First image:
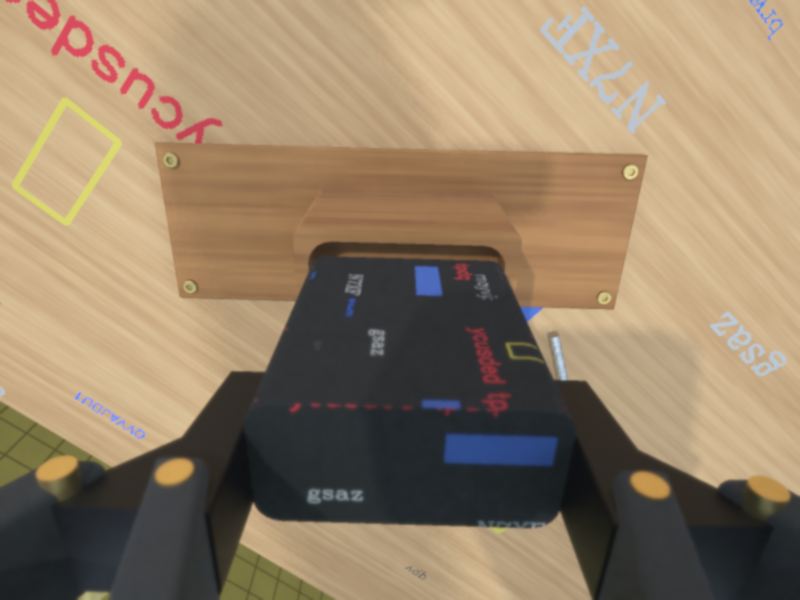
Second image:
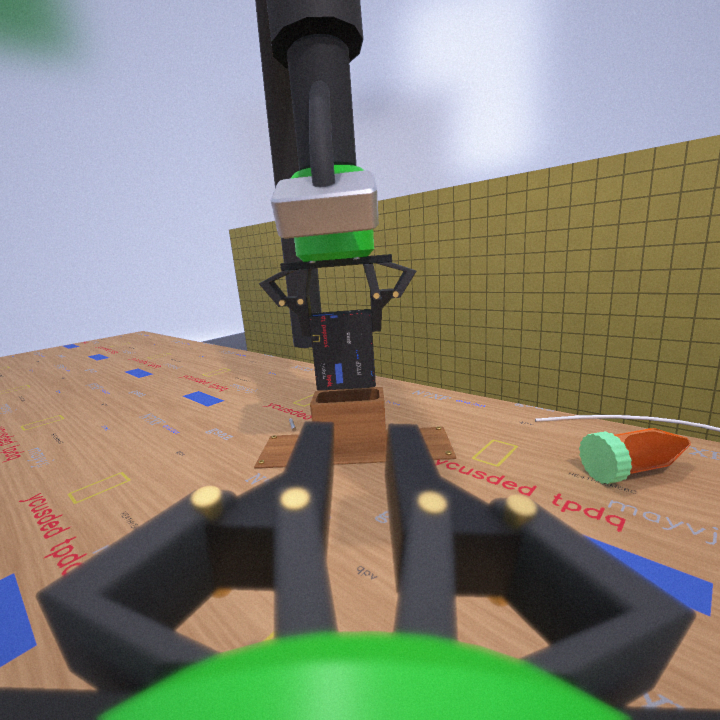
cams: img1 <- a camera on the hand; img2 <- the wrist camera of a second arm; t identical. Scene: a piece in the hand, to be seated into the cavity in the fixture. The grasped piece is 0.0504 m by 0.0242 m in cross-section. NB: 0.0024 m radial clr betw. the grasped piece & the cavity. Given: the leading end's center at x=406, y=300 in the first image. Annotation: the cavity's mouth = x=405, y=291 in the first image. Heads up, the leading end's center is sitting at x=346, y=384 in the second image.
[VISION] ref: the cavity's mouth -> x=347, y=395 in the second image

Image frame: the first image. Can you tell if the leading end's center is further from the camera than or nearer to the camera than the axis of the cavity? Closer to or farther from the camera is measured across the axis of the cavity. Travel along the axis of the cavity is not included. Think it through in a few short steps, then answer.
The first image: leading end at x=406, y=300, cavity at x=405, y=291
The second image: leading end at x=346, y=384, cavity at x=347, y=395
Let g be the gap along the axis, d the offset away from the first image's camera, and s the offset to the right in the first image
s ≈ 0.1 mm
In the first image it looks 2.4 mm out along the axis: 0.41 g + 0.91 d = 2.4
In the second image it looks 9.5 mm out along the axis: 0.94 g + 0.34 d + 0.01 s = 9.5
Solving: g = 10.9 mm, d = -2.3 mm
Answer: Nearer

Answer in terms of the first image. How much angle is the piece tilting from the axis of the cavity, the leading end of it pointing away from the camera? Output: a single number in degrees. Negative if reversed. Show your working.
If it were straight, the piece would be seen about 25° from end-on
It's seen about 25° from end-on
Its rear end leans 25 - 25 = 0°
Answer: 0
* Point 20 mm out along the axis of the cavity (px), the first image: x=406, y=323
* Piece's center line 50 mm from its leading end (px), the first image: x=407, y=420
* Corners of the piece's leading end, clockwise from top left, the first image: x=309, y=255, x=506, y=260, x=496, y=342, x=313, y=337
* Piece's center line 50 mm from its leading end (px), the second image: x=341, y=327
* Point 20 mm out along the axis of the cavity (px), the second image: x=345, y=373
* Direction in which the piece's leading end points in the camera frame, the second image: [0.08, 0.96, 0.26]
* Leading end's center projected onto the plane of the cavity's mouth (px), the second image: x=347, y=396
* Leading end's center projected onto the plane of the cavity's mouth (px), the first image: x=405, y=284

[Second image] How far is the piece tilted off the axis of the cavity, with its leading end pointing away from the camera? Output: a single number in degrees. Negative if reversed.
0
